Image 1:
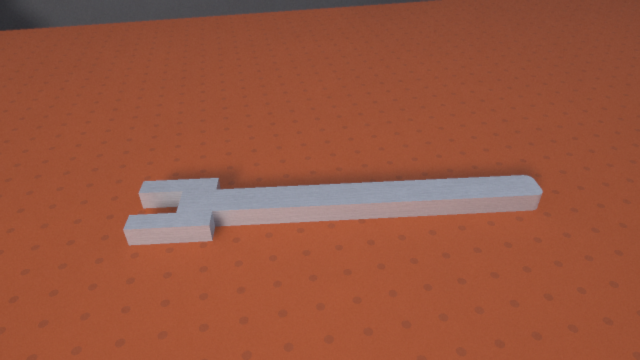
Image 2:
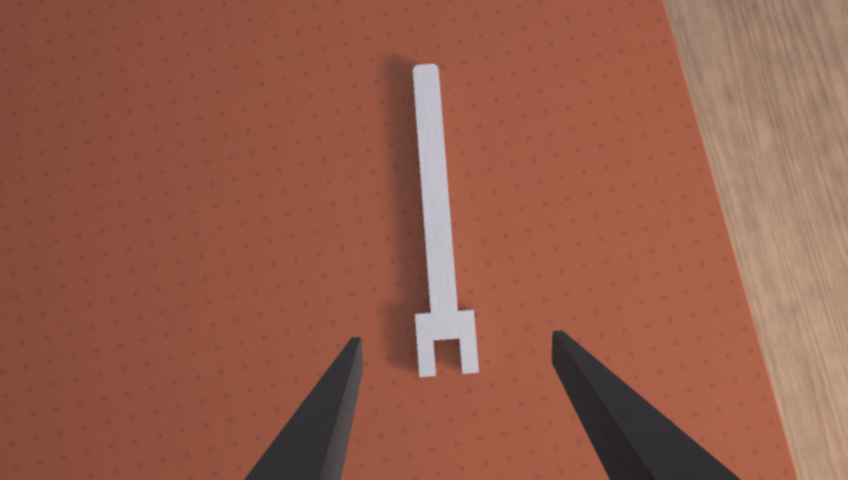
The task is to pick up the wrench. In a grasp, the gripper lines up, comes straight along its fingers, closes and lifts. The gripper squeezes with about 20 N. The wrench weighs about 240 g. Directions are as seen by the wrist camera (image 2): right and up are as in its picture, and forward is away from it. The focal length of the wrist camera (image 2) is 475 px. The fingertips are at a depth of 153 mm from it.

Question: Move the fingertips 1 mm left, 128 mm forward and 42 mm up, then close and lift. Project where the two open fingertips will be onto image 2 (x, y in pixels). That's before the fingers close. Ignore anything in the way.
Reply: (388, 229) and (492, 226)

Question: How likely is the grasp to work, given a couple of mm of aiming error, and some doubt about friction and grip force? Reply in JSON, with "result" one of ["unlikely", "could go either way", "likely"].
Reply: {"result": "could go either way"}
